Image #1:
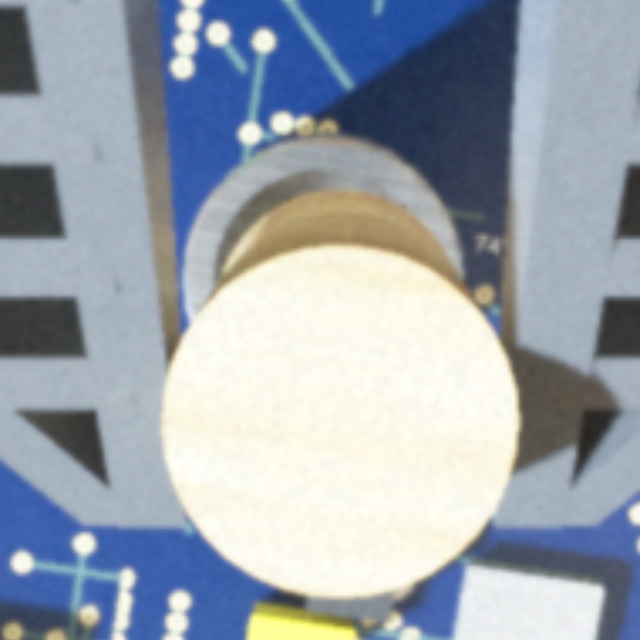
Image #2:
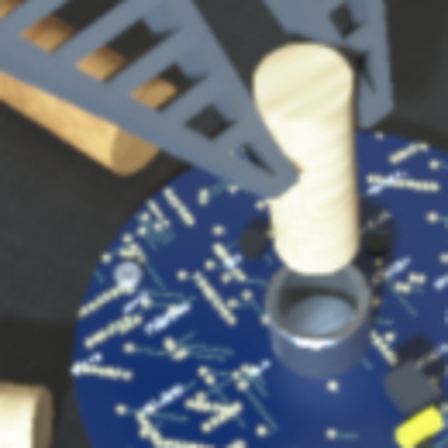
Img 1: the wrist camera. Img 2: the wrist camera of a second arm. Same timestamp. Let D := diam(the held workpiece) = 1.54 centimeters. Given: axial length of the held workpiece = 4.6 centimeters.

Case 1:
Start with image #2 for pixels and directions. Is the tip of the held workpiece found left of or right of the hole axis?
right

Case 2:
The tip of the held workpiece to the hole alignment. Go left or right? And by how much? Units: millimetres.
1.0 mm left

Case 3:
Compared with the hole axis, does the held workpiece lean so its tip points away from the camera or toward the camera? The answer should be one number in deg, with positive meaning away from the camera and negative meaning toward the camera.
0

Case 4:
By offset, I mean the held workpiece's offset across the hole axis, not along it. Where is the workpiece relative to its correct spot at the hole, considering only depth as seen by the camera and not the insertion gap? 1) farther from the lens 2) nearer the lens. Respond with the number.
1

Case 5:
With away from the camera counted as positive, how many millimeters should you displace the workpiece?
-0.8 mm

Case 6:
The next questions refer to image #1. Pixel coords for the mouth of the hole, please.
(323, 280)

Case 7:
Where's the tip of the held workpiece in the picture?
(340, 311)

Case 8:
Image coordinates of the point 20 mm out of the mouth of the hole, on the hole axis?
(320, 309)

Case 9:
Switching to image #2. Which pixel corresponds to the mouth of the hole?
(318, 297)

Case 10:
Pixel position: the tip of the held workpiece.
(317, 236)

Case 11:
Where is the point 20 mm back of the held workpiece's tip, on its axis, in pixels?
(311, 174)

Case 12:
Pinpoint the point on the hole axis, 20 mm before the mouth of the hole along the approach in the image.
(312, 243)

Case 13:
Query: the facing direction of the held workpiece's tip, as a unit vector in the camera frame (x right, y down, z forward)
[0.03, 0.49, 0.87]

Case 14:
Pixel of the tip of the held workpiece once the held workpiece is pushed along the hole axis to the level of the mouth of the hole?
(322, 294)

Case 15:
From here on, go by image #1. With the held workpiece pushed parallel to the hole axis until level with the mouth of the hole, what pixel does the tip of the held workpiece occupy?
(340, 280)
